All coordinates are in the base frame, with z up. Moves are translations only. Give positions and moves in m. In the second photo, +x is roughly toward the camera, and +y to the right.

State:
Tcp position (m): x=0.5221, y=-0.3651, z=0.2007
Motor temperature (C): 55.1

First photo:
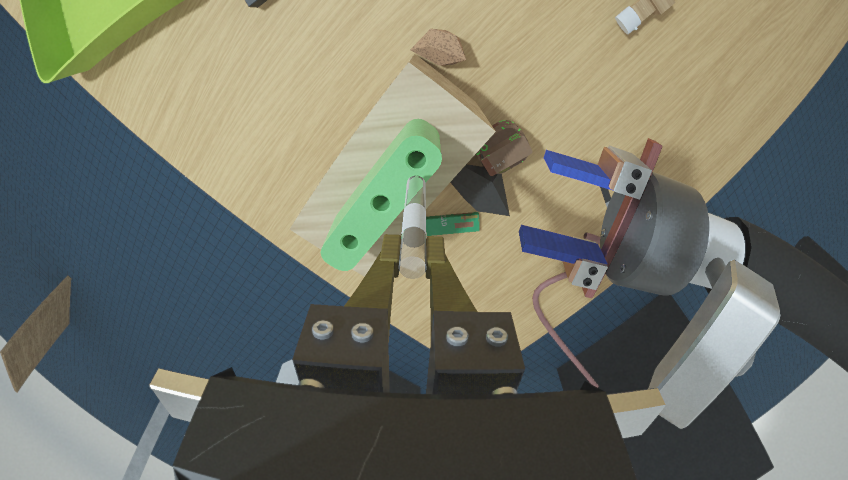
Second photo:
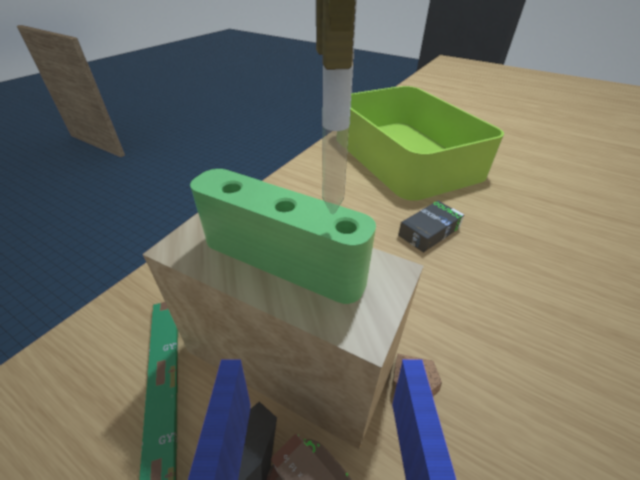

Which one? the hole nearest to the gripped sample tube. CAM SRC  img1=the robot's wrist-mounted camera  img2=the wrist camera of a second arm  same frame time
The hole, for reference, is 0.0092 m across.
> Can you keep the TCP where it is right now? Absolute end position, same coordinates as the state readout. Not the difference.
x=0.5221, y=-0.3651, z=0.2007
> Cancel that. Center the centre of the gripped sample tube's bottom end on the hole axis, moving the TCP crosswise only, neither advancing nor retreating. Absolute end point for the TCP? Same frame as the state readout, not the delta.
x=0.5211, y=-0.3590, z=0.2007
